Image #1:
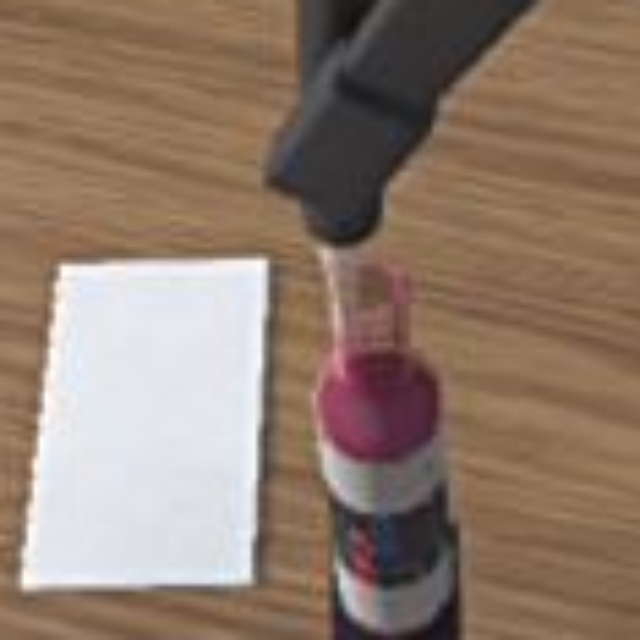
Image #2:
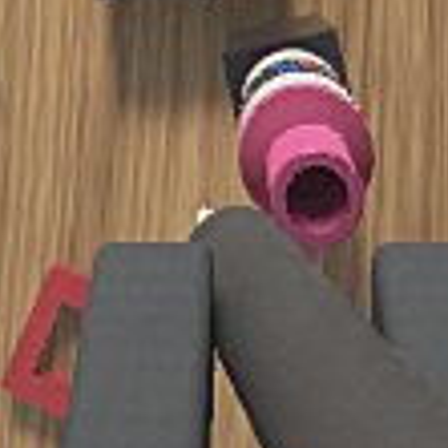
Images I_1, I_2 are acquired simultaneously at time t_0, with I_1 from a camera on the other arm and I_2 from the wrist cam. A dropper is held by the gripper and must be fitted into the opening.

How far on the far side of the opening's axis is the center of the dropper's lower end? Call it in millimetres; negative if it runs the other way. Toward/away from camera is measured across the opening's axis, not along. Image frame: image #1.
-13.4

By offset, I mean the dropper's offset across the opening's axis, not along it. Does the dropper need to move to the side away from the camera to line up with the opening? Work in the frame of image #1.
Yes

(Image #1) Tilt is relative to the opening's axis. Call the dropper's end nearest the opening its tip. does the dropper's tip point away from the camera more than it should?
no

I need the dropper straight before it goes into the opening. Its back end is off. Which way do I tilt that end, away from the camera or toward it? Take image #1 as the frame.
Toward the camera.

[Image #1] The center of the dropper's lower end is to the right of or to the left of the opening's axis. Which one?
left

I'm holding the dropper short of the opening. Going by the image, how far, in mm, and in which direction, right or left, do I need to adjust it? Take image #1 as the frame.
4.2 mm, right
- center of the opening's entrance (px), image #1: (368, 287)
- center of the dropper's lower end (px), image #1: (344, 330)
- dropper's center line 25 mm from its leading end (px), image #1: (341, 211)
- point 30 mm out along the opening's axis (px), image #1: (358, 175)
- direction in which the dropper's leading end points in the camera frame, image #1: [-0.02, 0.78, 0.63]
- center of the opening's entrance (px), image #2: (317, 199)
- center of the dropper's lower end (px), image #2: (204, 215)
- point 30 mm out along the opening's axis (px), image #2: (332, 255)
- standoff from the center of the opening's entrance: 10.3 mm
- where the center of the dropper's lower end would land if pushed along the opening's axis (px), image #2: (207, 198)
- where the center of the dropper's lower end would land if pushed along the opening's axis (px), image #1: (348, 366)

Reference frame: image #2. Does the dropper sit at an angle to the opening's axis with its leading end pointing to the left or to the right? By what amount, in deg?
10° left

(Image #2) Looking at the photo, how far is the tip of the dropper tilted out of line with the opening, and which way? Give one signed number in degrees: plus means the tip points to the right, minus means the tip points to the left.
-10°
